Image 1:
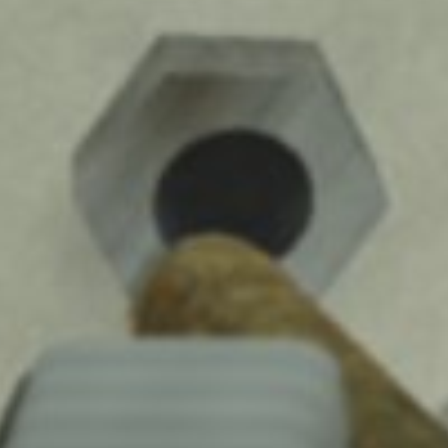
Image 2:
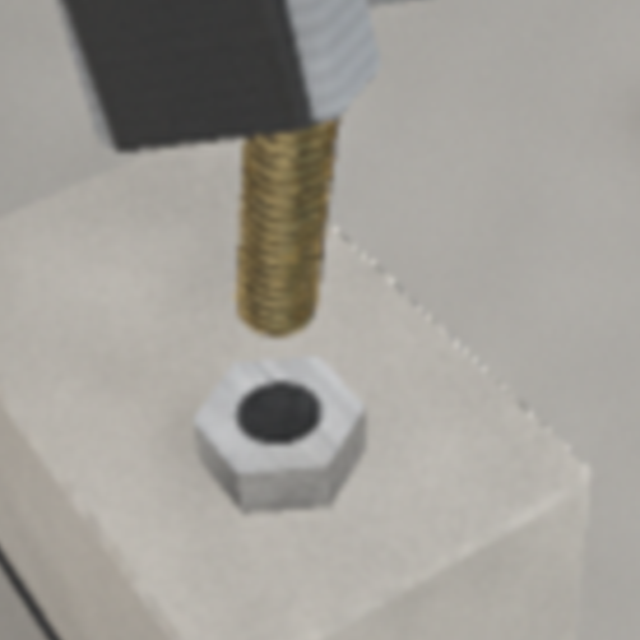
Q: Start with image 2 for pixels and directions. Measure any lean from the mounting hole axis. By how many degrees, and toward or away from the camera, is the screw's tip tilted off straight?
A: 12 degrees, away from the camera.

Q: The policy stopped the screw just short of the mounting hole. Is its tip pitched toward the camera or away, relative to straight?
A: Its tip is pitched away from the camera.

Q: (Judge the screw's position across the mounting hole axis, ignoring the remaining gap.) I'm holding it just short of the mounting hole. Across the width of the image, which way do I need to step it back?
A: To the left.

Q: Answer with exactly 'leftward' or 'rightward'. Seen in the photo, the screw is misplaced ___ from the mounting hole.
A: rightward

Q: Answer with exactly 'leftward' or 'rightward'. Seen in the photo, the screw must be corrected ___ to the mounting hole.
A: leftward

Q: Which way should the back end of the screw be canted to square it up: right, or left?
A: It should be canted left.

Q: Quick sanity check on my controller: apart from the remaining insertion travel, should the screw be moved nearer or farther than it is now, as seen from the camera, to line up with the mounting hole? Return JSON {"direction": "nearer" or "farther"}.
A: {"direction": "nearer"}
